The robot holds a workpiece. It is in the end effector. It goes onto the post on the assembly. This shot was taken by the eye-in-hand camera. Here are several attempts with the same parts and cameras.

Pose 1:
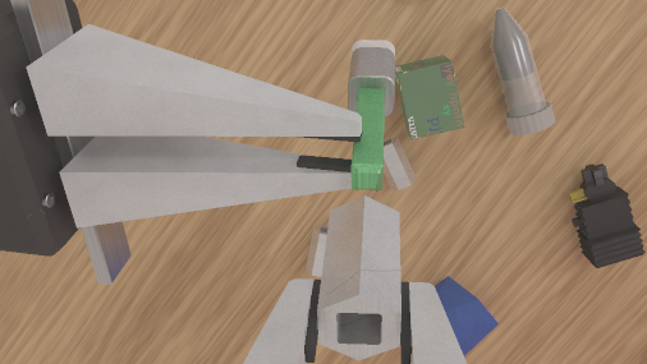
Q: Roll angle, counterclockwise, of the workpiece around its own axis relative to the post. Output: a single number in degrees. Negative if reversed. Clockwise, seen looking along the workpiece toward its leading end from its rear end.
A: 0
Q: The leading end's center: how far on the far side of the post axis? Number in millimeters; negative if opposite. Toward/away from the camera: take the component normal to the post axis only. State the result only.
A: 0.0
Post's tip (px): [366, 180]
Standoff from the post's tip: 21.2 mm

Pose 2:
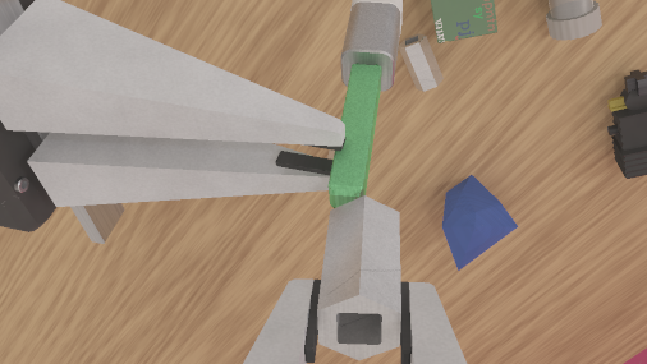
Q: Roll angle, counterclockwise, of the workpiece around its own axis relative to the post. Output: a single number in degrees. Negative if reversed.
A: 0
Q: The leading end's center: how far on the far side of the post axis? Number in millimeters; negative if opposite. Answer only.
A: 2.8
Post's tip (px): [345, 202]
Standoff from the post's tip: 4.9 mm

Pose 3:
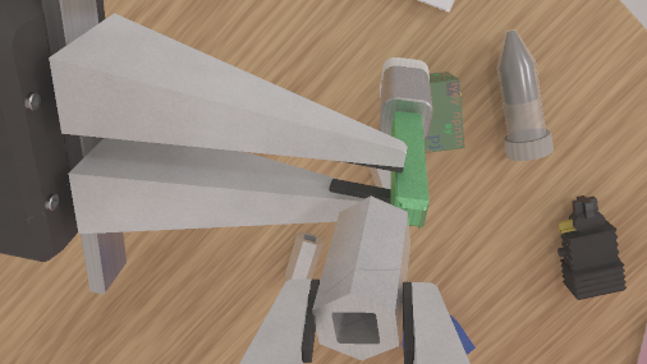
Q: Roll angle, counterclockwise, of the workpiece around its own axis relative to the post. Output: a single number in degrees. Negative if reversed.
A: 14
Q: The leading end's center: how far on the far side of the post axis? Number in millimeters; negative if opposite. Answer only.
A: -1.2
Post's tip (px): [410, 216]
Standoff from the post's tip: 6.0 mm

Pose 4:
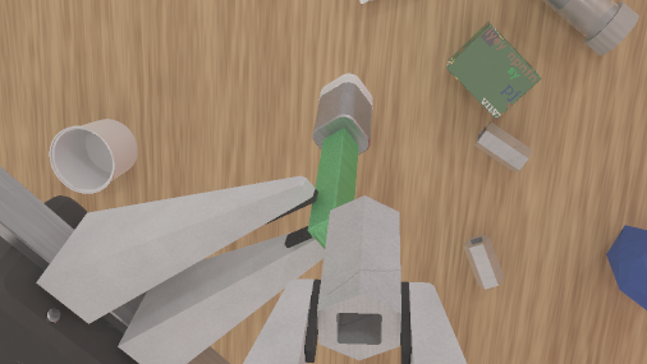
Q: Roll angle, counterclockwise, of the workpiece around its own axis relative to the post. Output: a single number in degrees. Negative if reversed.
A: -34
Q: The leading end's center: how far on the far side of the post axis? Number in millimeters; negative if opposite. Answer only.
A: -10.1
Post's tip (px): [329, 238]
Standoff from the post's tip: 5.7 mm

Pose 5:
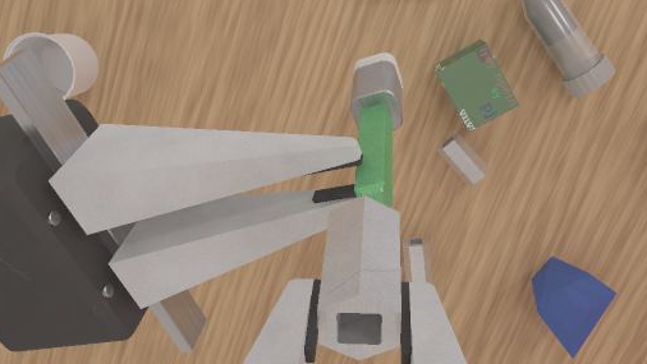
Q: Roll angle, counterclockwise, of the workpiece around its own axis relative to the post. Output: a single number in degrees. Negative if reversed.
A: -18
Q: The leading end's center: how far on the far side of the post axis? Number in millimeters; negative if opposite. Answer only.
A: -5.0
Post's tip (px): [373, 201]
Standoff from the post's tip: 17.7 mm

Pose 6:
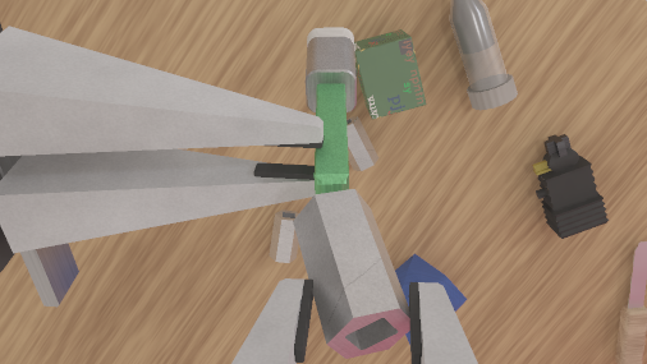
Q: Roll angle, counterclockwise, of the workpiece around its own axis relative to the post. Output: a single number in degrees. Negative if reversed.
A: 26
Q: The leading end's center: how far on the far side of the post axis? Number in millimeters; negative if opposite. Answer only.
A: 0.1
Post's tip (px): [332, 192]
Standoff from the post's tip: 9.0 mm

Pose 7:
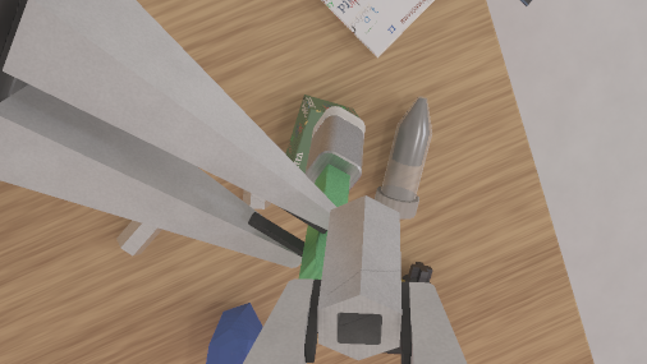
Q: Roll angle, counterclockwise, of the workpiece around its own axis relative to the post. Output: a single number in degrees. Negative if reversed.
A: 32
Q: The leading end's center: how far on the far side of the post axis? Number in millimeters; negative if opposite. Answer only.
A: -21.8
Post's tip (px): [319, 280]
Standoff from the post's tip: 0.5 mm

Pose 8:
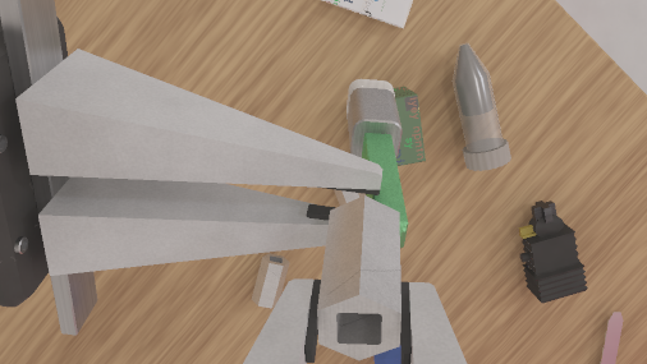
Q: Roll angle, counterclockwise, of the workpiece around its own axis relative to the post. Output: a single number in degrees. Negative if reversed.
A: 6
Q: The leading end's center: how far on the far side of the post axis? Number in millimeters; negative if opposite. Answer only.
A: -8.4
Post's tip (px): [390, 238]
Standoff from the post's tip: 3.7 mm
